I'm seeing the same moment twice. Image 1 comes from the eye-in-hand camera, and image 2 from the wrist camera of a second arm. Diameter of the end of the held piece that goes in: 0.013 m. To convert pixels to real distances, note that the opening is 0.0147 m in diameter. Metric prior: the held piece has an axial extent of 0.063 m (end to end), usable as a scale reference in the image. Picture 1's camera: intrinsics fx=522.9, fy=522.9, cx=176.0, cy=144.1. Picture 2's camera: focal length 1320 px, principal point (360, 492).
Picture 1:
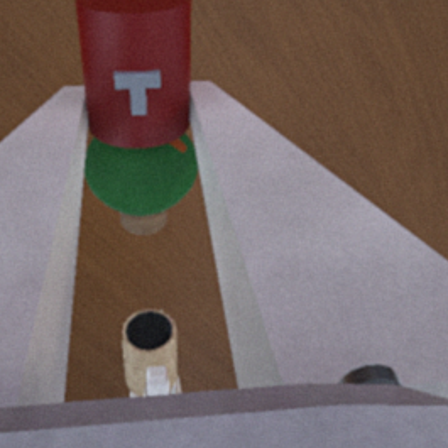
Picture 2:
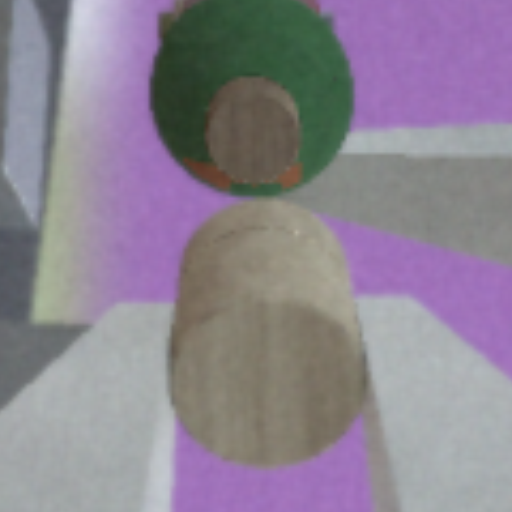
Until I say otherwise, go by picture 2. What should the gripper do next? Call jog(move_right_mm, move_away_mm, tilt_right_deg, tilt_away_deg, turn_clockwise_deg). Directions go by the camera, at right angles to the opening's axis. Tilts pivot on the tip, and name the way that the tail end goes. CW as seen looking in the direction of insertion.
jog(0.8, 0.0, 0, 0, 0)
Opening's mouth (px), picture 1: (149, 330)
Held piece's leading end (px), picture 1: (144, 220)
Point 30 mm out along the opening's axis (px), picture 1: (146, 262)
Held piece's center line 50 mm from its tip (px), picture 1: (136, 53)
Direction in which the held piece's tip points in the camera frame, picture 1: [0.00, 0.85, 0.52]
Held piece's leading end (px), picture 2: (253, 139)
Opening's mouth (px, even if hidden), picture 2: (264, 278)
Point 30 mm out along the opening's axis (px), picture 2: (260, 179)
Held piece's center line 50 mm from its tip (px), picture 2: (251, 41)
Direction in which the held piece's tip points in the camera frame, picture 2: [0.07, 0.55, -0.83]
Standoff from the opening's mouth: 45.5 mm
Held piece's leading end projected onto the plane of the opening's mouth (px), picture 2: (256, 278)
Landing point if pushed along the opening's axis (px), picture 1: (148, 328)
